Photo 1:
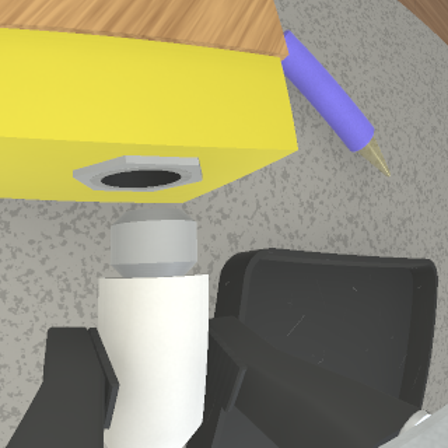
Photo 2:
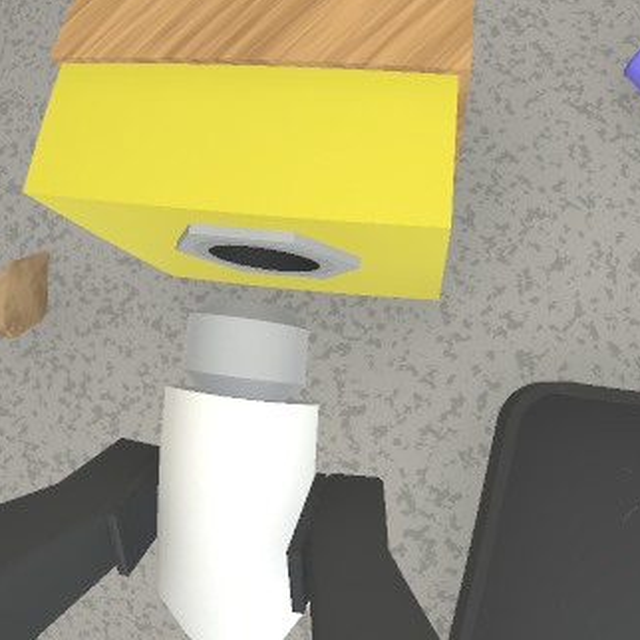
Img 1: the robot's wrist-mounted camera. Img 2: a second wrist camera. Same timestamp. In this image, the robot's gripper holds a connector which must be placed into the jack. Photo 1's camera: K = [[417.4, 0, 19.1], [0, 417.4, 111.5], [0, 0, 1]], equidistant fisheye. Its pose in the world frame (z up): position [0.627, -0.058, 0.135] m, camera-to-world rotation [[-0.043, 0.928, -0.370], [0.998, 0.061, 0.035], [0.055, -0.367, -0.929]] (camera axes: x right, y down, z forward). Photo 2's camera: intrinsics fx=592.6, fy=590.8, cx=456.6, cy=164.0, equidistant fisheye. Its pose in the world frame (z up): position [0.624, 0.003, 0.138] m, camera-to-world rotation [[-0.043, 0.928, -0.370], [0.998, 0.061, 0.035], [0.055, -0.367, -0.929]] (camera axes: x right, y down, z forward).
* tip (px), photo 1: [153, 212]
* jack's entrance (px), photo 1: [141, 179]
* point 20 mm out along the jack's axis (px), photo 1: [142, 265]
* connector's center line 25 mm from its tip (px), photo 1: [152, 327]
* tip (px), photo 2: [250, 306]
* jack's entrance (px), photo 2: [264, 259]
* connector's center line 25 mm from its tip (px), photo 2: [237, 465]
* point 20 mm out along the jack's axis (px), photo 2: [251, 378]
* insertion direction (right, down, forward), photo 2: [0.04, -0.93, 0.37]
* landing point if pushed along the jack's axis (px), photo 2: [257, 251]
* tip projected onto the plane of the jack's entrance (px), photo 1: [151, 173]
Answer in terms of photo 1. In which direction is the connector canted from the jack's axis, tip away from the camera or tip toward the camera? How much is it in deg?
0.0 degrees
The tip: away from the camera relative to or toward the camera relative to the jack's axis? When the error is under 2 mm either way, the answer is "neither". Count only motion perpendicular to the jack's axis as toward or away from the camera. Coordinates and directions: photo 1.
toward
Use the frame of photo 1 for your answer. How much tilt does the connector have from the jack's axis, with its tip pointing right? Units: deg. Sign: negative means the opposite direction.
0.0
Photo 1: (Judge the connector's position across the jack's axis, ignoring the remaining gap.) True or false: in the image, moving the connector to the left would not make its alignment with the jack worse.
True
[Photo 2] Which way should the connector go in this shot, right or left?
It should go right.
